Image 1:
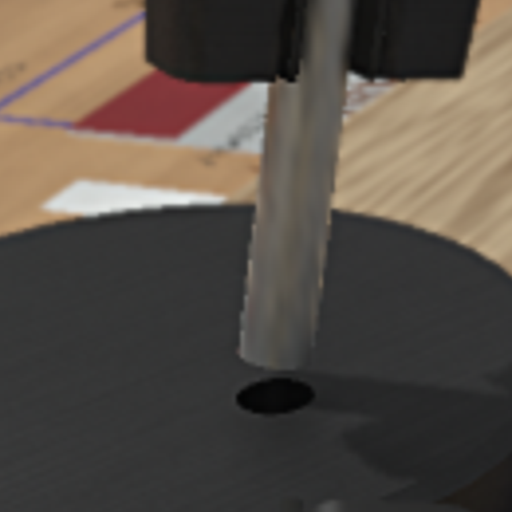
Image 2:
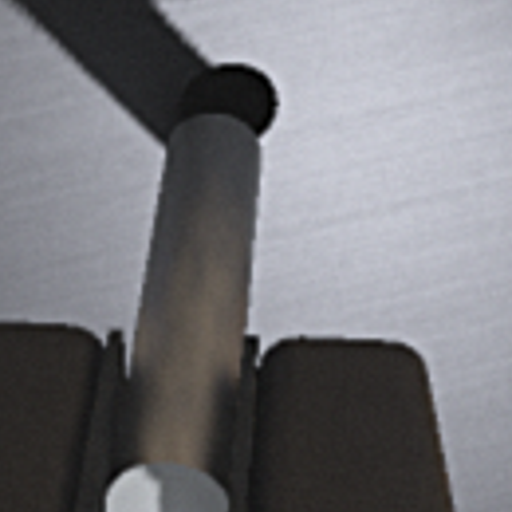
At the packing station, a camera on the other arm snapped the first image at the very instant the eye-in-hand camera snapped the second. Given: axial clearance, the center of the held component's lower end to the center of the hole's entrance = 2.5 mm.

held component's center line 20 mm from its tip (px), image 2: (189, 340)
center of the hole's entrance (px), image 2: (228, 107)
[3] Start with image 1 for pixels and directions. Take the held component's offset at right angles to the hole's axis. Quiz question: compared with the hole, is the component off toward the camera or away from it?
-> Away from it
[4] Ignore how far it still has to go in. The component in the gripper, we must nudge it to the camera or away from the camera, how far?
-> To the camera, 2 mm.
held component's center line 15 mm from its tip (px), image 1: (296, 183)
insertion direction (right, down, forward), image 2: [-0.19, -0.59, 0.79]
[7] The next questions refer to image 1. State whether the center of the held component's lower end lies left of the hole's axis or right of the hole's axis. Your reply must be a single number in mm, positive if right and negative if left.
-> 0
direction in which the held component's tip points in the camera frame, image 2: [0.02, -0.60, 0.80]
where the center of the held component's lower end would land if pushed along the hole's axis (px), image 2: (208, 136)
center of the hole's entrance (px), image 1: (275, 396)
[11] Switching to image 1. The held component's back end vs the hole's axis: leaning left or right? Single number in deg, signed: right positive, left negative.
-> 11
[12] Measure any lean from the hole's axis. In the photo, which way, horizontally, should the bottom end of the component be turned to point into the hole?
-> Right
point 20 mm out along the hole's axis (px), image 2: (281, 278)
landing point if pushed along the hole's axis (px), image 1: (277, 382)
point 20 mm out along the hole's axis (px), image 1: (257, 170)
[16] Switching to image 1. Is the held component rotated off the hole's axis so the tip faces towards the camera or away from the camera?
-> towards
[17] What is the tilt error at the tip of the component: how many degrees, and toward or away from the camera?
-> 6° toward the camera
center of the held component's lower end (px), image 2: (214, 155)
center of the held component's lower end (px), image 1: (275, 356)
